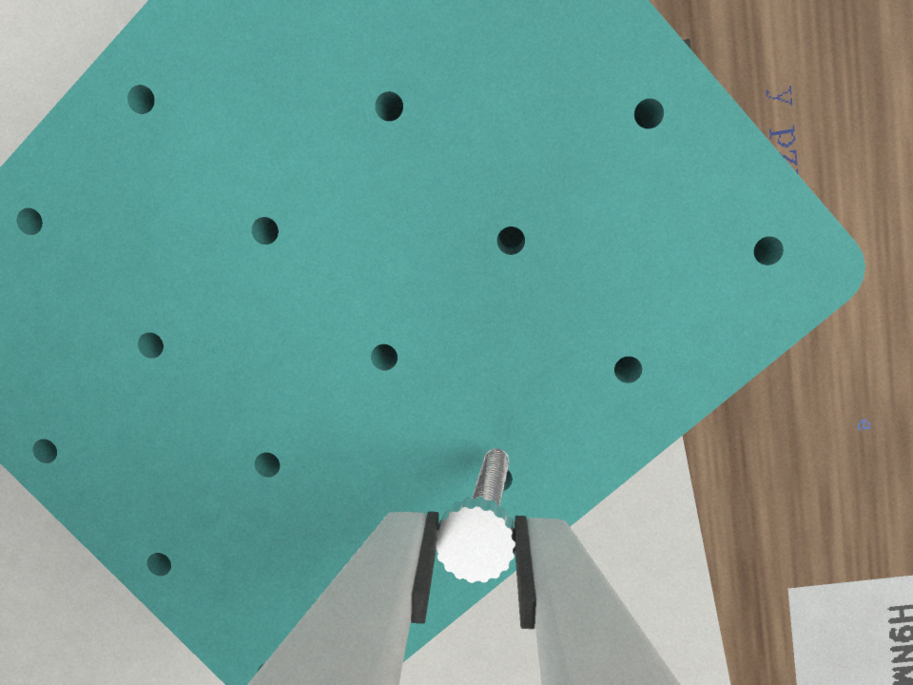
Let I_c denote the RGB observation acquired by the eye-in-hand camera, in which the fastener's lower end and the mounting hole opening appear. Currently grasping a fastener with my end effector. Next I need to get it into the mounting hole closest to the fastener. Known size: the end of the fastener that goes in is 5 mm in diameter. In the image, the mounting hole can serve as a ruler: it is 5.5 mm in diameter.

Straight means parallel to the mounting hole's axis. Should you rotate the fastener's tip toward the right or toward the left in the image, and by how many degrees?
Toward the left, 4°

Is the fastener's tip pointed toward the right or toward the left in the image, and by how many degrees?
Toward the right, 4°

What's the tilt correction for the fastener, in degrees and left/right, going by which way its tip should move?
4° left

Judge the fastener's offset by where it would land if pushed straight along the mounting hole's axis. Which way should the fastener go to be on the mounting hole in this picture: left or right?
right

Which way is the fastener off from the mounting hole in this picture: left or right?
left

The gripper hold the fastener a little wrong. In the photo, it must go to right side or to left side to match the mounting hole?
Right side

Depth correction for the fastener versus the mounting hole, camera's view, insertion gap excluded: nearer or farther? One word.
farther

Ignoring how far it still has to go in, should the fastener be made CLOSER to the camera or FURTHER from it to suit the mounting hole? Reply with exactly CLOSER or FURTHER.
FURTHER

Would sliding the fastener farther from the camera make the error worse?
No
